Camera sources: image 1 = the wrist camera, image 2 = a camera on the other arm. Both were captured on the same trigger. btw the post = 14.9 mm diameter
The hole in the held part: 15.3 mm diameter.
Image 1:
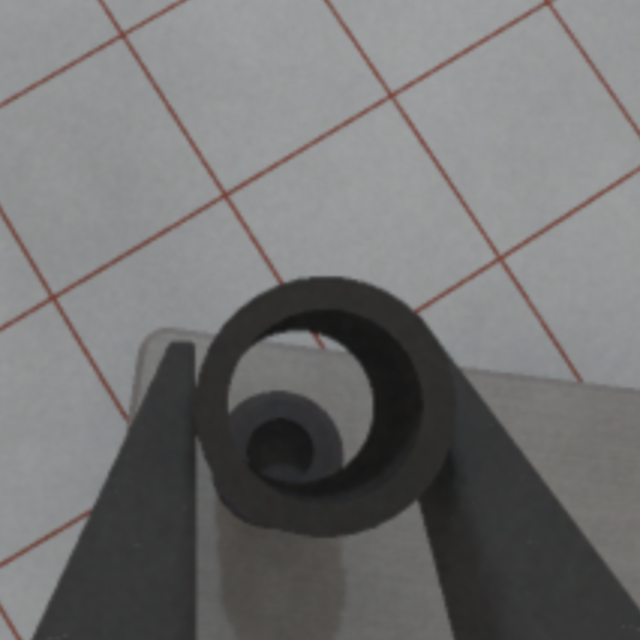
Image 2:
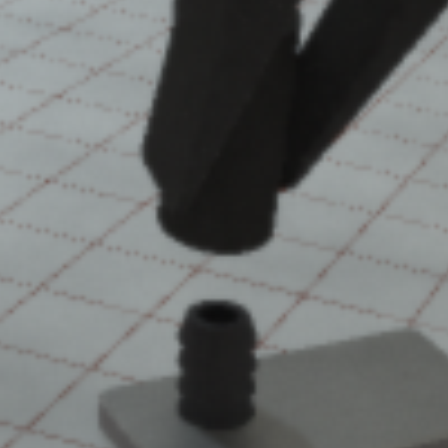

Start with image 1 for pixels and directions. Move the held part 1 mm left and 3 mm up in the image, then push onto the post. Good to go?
No. That move goes the wrong way. Tilt the held part's top 7° up in the image, pivoting on its leading end. Shift the held part 1 mm left and 3 mm down in the image. Then slide it straight on.
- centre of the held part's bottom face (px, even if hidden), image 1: (297, 407)
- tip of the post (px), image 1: (280, 451)
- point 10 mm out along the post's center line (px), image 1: (285, 441)
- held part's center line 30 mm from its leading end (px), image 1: (317, 406)
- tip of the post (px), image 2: (218, 314)
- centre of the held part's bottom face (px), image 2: (215, 224)
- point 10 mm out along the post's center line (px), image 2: (219, 264)
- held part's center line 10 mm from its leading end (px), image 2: (221, 173)
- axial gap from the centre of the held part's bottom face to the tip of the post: 16 mm
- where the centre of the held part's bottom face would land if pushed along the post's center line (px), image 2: (213, 306)
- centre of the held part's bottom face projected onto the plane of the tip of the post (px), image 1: (288, 425)
